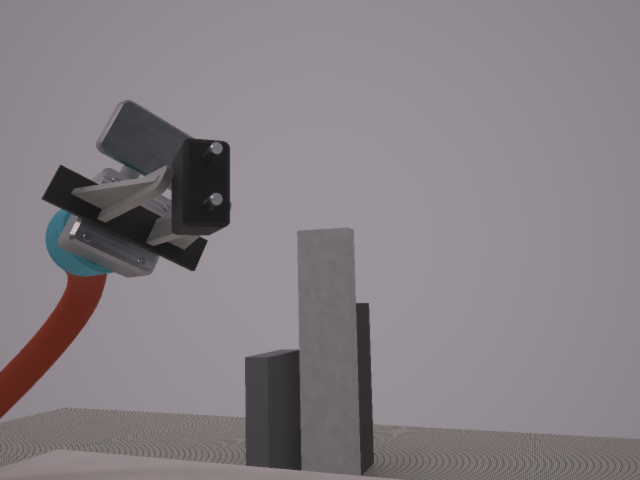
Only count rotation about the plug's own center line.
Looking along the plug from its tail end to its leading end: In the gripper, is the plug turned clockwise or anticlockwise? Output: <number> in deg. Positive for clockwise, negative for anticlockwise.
25
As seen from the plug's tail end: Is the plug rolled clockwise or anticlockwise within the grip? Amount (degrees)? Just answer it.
25 degrees clockwise
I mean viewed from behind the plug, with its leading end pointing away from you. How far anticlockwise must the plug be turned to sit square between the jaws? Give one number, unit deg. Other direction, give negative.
25
